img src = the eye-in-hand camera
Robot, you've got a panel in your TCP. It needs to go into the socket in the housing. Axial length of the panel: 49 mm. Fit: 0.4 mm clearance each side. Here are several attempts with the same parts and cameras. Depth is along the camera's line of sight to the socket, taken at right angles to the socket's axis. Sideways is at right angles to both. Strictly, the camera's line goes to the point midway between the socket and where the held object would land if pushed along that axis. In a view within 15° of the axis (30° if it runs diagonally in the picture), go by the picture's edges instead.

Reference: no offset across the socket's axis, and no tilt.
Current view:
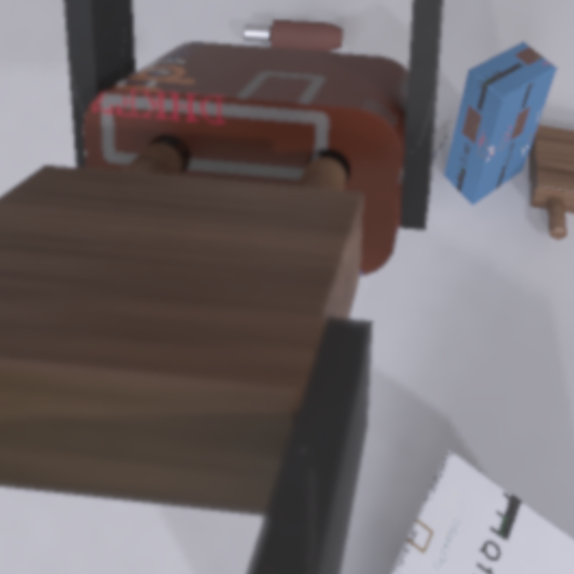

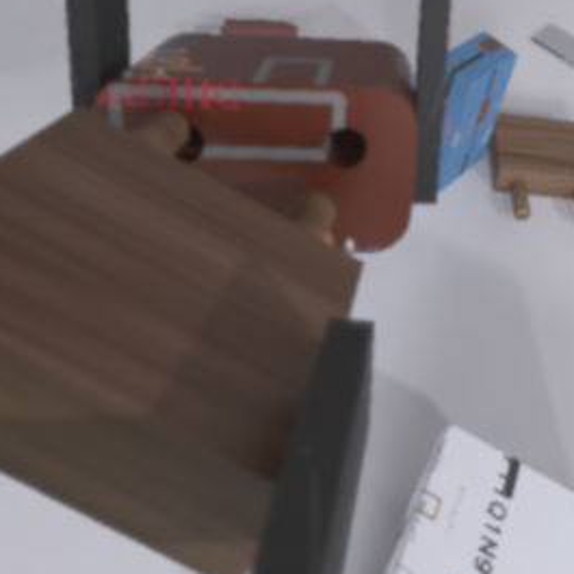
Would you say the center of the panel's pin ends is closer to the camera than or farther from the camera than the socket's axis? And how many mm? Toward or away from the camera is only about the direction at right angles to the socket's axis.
Farther, 4 mm
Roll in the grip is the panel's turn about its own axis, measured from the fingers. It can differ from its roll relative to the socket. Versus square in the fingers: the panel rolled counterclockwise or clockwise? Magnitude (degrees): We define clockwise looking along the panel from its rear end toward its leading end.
Clockwise, 26°
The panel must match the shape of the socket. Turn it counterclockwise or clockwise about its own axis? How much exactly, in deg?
Counterclockwise, 26°
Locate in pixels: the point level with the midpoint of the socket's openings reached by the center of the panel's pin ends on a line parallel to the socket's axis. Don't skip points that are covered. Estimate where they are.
[247, 159]
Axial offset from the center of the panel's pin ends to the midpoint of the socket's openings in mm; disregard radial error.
3 mm

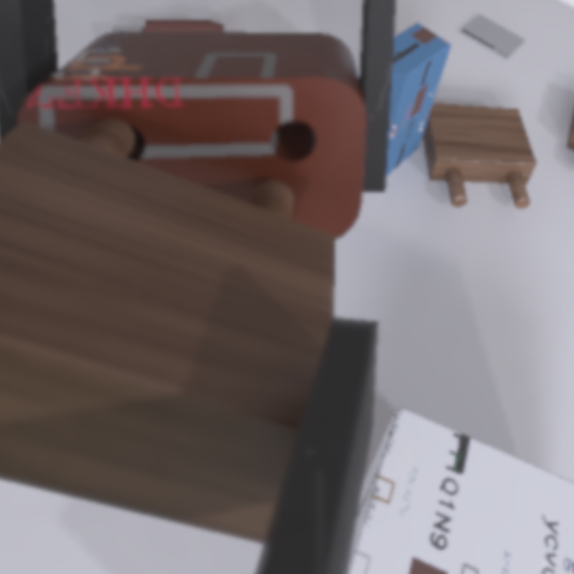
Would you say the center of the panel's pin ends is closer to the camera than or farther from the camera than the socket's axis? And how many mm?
Farther, 5 mm
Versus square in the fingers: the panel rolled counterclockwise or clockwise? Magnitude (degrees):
Clockwise, 24°
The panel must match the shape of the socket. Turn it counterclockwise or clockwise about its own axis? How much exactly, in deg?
Counterclockwise, 24°
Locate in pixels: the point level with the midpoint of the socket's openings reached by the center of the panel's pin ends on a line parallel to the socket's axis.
[196, 165]
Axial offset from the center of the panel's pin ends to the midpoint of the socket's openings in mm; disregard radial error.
1 mm

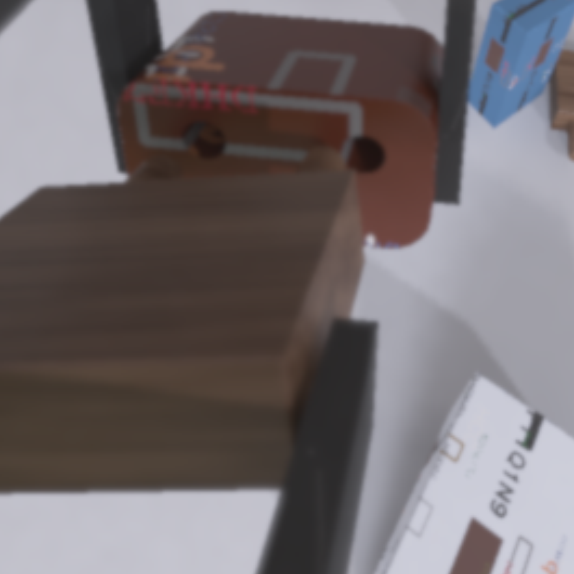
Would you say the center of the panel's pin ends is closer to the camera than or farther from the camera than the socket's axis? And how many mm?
Farther, 4 mm
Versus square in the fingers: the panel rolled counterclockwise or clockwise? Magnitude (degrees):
Counterclockwise, 9°
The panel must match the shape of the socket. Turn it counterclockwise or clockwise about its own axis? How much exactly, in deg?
Clockwise, 9°
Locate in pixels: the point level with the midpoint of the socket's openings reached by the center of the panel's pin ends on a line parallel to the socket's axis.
[251, 154]
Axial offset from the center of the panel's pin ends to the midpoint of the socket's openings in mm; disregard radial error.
4 mm

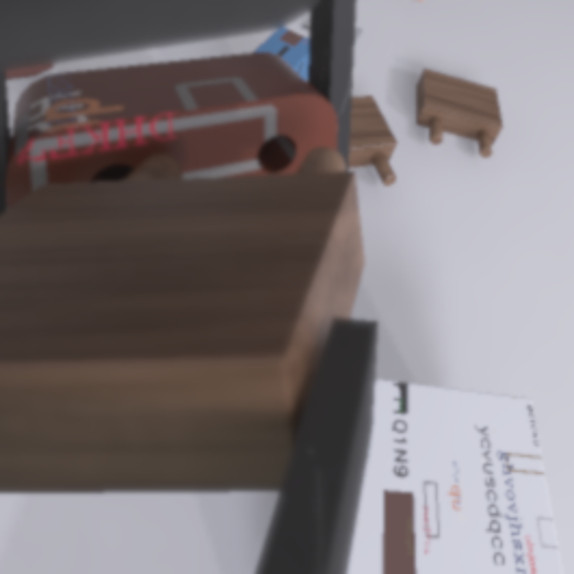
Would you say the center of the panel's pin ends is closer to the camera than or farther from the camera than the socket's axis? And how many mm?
Closer, 2 mm
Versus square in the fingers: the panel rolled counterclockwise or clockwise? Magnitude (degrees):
Counterclockwise, 8°
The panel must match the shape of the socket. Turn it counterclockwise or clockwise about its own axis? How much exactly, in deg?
Clockwise, 8°
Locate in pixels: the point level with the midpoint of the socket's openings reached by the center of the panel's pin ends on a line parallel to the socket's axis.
[227, 141]
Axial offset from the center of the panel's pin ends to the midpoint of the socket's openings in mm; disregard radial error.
11 mm

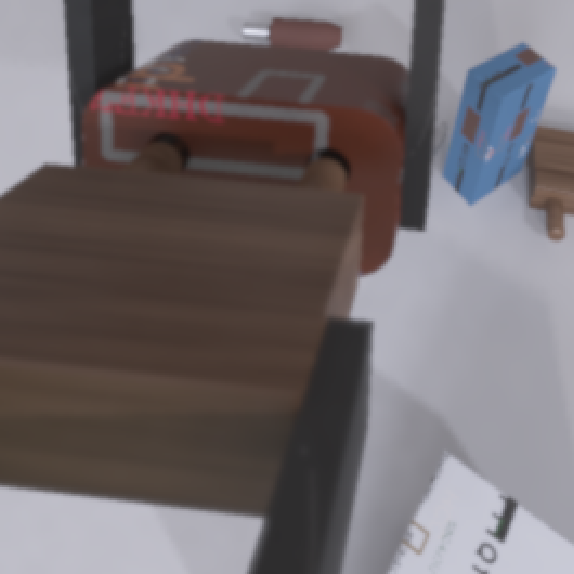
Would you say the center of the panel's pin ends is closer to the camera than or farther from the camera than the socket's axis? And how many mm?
0 mm
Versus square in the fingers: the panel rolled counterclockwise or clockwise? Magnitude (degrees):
Clockwise, 1°
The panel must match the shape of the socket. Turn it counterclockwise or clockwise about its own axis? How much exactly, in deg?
0°
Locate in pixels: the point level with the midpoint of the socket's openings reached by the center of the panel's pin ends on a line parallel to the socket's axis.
[247, 163]
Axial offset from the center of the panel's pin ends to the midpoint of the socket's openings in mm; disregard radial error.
2 mm

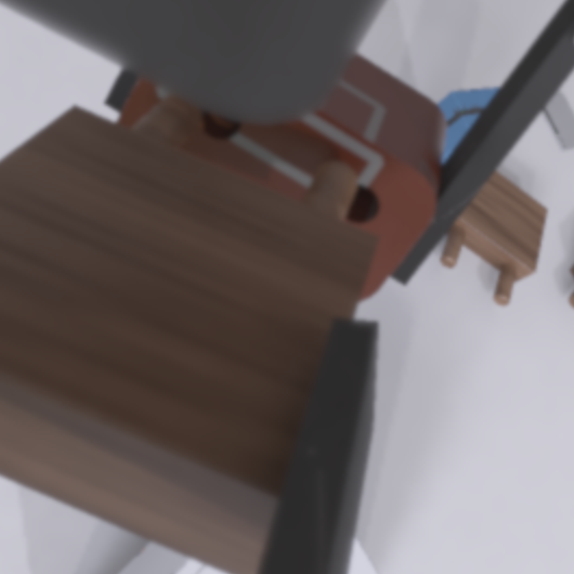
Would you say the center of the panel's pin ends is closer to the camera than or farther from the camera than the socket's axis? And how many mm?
Closer, 2 mm
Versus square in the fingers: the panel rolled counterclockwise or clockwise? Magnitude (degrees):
Clockwise, 19°
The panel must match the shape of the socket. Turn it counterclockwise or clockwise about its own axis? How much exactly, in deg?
Clockwise, 10°
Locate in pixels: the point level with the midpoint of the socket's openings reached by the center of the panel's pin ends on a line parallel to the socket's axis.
[267, 134]
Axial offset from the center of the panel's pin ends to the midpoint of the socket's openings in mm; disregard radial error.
3 mm

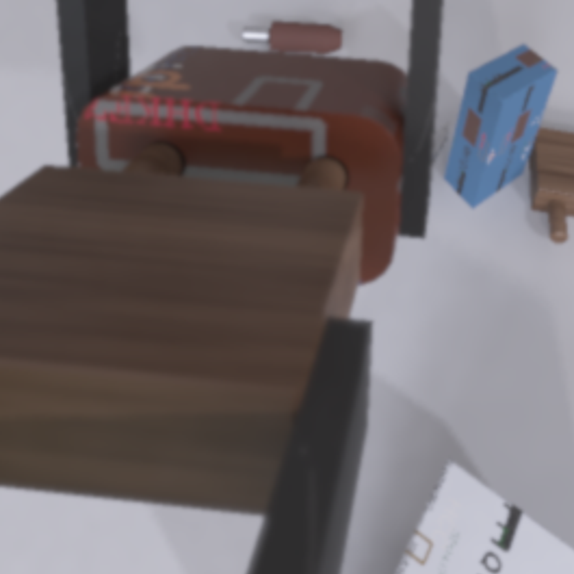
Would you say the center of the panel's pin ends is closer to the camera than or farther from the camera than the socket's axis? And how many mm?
0 mm
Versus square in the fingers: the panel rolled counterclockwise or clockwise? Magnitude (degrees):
0°
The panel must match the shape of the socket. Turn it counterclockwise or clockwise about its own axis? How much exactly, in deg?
0°
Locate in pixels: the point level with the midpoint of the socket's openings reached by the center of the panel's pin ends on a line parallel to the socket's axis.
[243, 167]
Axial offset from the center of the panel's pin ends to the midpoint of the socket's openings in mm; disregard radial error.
0 mm
